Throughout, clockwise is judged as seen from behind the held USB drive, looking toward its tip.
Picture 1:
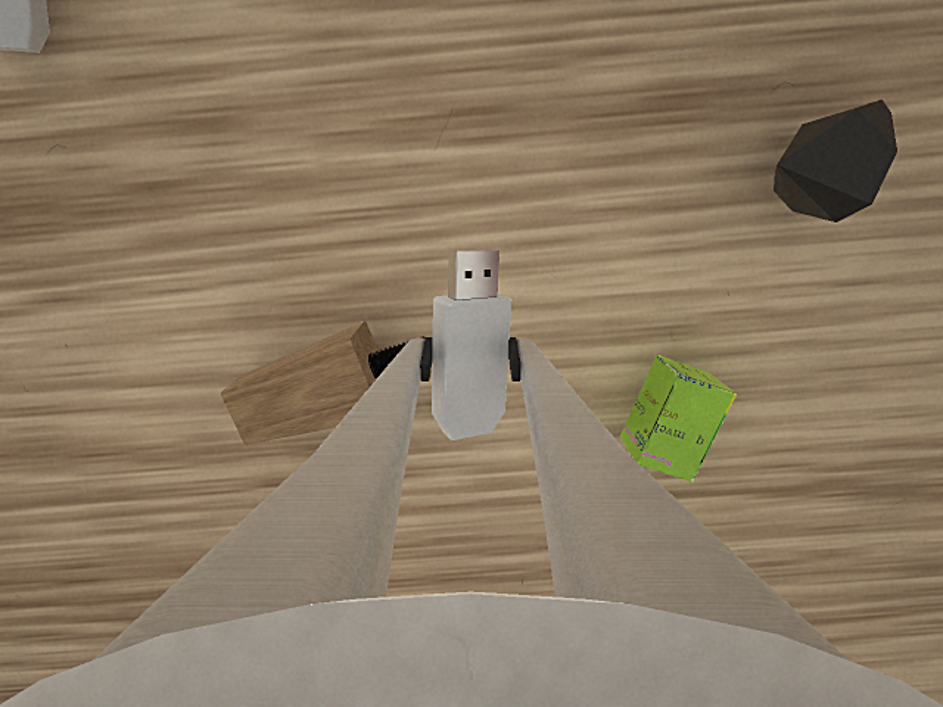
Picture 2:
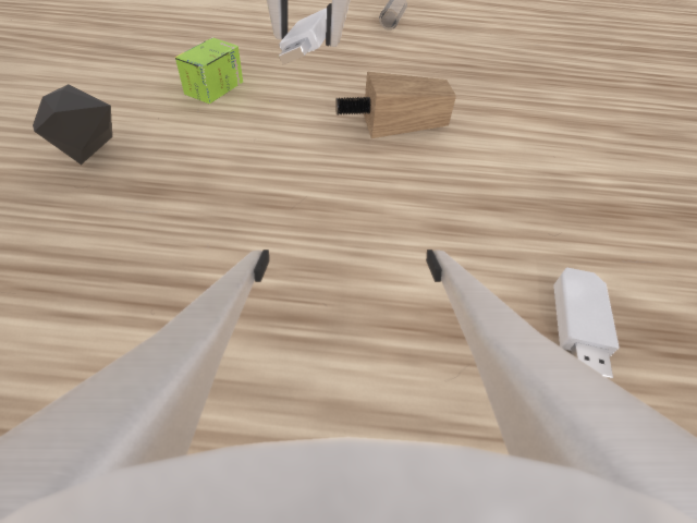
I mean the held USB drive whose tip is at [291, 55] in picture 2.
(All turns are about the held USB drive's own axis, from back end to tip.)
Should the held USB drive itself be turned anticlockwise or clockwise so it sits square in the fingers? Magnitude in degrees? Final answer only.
anticlockwise, 28 deg

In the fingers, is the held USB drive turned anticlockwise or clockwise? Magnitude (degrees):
clockwise, 28 deg

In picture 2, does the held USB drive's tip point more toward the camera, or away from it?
toward
